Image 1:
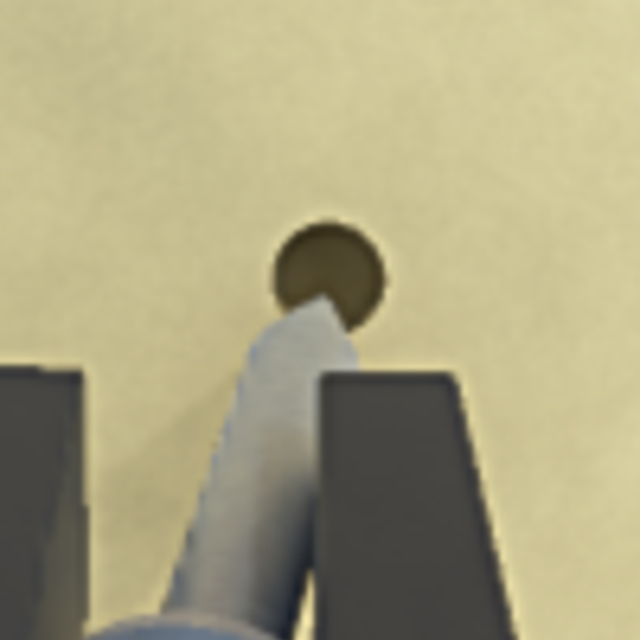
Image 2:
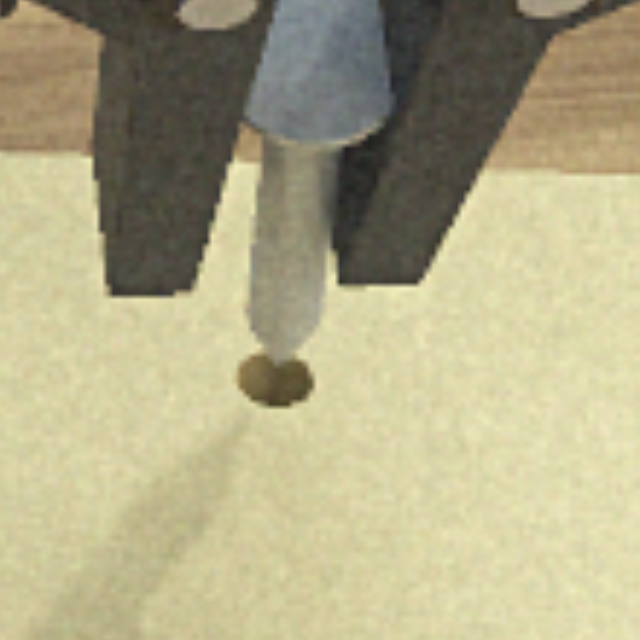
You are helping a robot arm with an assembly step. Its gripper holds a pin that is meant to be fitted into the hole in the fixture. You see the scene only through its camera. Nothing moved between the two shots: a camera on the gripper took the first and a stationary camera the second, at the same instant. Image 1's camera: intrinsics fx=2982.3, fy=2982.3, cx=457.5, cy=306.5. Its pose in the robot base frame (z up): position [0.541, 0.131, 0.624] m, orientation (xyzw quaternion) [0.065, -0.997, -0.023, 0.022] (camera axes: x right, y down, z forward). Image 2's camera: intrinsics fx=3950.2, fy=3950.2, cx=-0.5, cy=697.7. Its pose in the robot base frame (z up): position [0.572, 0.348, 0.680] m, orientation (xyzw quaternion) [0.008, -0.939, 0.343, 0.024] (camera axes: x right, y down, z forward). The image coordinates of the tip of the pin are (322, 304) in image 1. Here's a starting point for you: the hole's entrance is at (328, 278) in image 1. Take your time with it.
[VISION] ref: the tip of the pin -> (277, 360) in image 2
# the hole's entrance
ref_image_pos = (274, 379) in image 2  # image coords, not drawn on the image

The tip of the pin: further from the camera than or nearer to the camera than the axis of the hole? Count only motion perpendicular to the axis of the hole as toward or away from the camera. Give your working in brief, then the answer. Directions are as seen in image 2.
Tip at (277, 360), hole at (274, 379)
Gap along the axis ≈ 3.2 mm
Pushed straight in, it lands at (273, 390)
Its miss has a component of 11.5 px nearer to the camera
Scale that way ≈ 9.38 px/mm
Offset = 11.5 / 9.38 = 1.2 mm
Final answer: Nearer

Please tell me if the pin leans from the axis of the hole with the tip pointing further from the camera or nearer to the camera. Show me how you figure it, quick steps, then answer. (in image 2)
Tip at (277, 360)
30 mm back along its center line: (299, 173)
If it were straight, that would be at (322, 52)
The difference has a component of 101.4 px nearer to the camera
At about 9.71 px/mm, that's 101.4 / 9.71 = 10.4 mm
Its tail end leans asin(10.4 / 30) = 20° that way, so its tip points further from the camera
Final answer: Further
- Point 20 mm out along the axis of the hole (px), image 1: (328, 295)
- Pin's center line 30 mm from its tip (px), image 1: (242, 574)
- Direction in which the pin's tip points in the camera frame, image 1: [0.07, -0.38, 0.92]
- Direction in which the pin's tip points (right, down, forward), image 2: [0.02, 0.34, 0.94]
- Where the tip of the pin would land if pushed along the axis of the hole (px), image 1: (322, 301)
